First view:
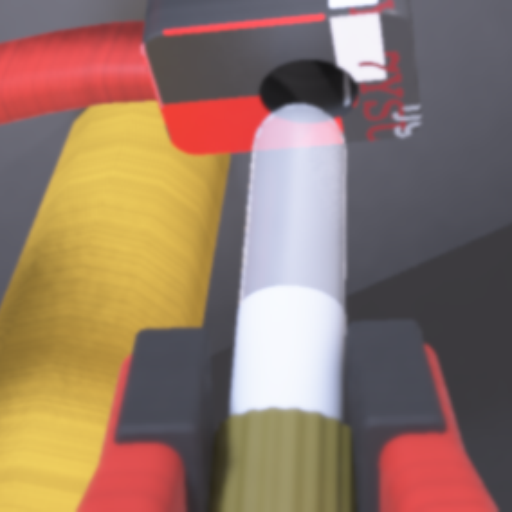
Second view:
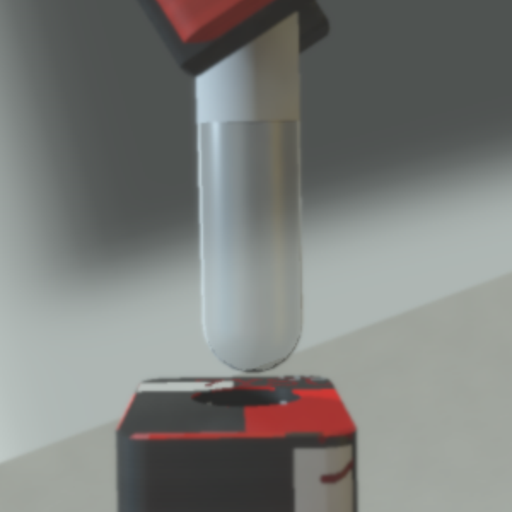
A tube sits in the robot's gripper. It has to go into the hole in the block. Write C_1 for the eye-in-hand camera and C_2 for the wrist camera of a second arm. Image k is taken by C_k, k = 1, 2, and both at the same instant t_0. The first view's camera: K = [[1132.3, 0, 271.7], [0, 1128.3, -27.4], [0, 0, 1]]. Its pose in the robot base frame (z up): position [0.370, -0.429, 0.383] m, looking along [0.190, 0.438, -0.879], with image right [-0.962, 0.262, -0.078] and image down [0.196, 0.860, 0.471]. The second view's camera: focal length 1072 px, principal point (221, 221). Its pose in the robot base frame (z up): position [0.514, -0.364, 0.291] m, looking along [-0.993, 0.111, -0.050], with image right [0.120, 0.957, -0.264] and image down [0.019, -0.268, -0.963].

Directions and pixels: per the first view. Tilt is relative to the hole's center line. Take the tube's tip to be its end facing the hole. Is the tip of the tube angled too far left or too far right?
Too far right
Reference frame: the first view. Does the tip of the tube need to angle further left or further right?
Further left
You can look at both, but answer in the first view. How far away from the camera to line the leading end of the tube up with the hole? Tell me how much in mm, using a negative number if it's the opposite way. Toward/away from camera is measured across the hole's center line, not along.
-0.9
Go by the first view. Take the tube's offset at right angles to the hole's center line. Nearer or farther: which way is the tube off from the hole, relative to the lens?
Farther
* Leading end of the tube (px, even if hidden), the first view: (301, 116)
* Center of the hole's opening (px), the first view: (308, 93)
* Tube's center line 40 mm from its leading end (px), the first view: (286, 430)
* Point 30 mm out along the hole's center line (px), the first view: (312, 306)
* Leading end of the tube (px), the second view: (253, 371)
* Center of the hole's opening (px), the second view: (246, 396)
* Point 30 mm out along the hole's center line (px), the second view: (242, 128)
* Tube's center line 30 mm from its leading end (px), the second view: (248, 99)
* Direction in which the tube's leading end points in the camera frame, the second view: [0.02, 1.00, 0.07]
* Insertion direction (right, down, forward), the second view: [0.02, 1.00, 0.02]
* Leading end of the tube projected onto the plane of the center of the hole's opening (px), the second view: (254, 397)
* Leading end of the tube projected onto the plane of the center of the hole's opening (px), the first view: (300, 98)
